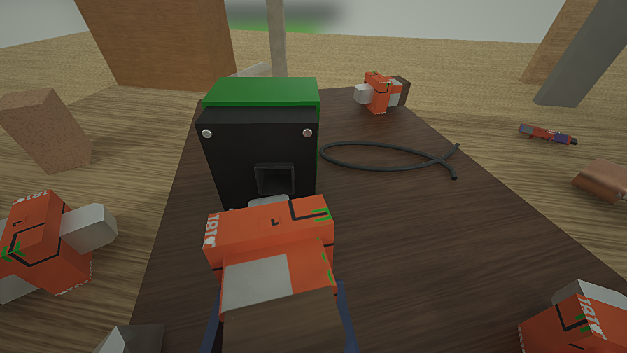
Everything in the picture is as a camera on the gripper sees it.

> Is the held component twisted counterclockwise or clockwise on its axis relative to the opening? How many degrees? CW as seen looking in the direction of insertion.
2.2 degrees counterclockwise
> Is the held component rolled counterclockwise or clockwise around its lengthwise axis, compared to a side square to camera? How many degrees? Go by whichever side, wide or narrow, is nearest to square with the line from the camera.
2.4 degrees counterclockwise
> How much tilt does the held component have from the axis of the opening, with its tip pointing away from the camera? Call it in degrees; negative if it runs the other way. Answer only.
7.7
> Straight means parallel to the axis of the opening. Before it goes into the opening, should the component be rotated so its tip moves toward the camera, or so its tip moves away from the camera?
It should be rotated so its tip moves toward the camera.
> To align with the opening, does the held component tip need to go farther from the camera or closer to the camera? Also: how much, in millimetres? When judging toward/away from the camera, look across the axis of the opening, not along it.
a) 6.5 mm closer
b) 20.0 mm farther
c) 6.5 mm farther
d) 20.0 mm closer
c
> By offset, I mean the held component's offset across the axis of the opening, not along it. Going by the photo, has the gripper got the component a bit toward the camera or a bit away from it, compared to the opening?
A bit toward the camera, 6.5 mm.
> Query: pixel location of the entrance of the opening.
[275, 181]
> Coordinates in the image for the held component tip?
[270, 208]
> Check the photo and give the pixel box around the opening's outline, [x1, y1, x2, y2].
[256, 169, 292, 193]
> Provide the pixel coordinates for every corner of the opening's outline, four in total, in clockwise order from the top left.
[256, 169], [291, 169], [292, 193], [261, 193]
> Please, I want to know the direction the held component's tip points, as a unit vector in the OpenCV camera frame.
[-0.22, -0.56, 0.80]
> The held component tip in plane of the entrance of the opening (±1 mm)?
no
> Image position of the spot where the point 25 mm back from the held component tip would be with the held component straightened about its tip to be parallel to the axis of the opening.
[264, 252]
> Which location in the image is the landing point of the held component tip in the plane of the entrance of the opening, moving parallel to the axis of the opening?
[274, 173]
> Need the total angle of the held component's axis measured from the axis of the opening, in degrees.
12.3
